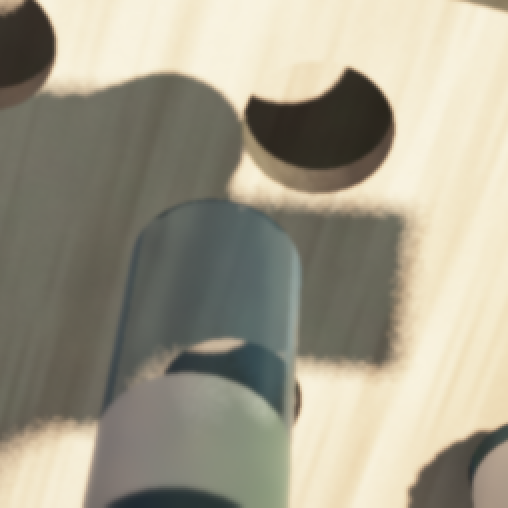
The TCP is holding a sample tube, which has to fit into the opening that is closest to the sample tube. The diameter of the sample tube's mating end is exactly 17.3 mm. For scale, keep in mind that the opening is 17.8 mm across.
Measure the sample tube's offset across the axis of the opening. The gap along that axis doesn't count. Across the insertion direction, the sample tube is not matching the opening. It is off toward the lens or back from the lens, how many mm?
Toward the lens, 0.7 mm.
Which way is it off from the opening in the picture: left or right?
Left
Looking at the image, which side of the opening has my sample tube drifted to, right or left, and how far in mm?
Left, 10.3 mm
